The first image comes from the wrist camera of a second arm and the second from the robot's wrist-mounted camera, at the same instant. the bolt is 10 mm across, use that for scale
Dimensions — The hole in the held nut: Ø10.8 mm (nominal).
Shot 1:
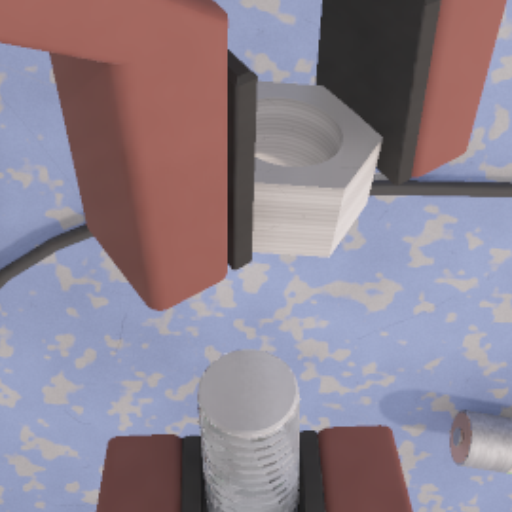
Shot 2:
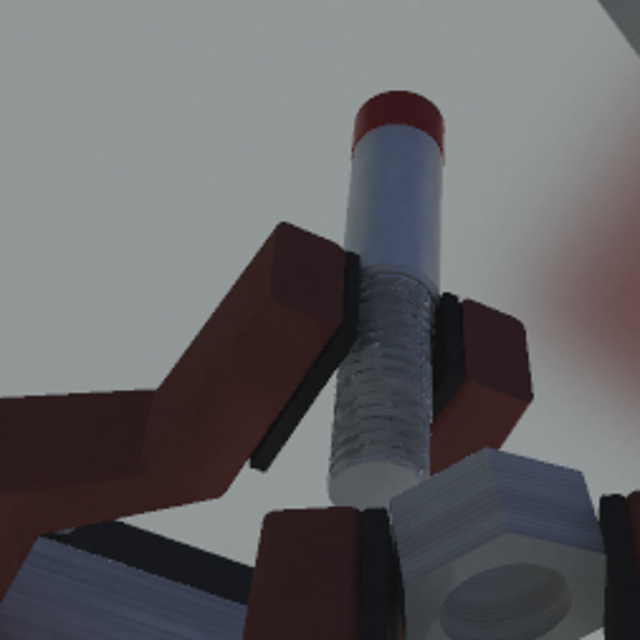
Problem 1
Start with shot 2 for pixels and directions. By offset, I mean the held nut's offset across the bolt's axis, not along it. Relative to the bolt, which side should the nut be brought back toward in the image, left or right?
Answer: Left
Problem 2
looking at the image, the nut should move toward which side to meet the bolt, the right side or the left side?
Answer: the left side
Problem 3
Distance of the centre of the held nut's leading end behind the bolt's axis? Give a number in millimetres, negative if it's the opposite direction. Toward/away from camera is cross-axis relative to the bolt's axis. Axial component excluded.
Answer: -10.9
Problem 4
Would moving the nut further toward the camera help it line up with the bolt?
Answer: No
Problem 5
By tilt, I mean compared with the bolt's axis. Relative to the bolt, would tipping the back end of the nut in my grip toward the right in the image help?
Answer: No
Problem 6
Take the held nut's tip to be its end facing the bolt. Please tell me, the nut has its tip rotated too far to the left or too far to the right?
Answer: Too far to the left.
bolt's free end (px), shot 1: (247, 389)
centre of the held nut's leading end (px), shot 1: (274, 199)
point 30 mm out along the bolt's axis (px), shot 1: (238, 160)
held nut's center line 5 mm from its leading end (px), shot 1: (281, 159)
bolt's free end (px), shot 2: (377, 493)
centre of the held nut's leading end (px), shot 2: (485, 518)
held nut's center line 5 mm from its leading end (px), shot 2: (497, 569)
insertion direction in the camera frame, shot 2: [0.02, -0.55, 0.84]
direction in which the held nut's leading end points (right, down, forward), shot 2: [-0.16, -0.54, 0.83]
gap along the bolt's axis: 11.0 mm
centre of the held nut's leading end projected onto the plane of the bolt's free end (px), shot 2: (483, 417)
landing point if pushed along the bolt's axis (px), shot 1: (274, 272)
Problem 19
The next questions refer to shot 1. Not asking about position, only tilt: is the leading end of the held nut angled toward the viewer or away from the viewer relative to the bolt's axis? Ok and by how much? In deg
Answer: 6° toward
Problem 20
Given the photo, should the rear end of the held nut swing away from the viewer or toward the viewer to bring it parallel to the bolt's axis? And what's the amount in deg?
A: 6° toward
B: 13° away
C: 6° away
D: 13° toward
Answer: A
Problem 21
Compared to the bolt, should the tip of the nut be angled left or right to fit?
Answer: Right.
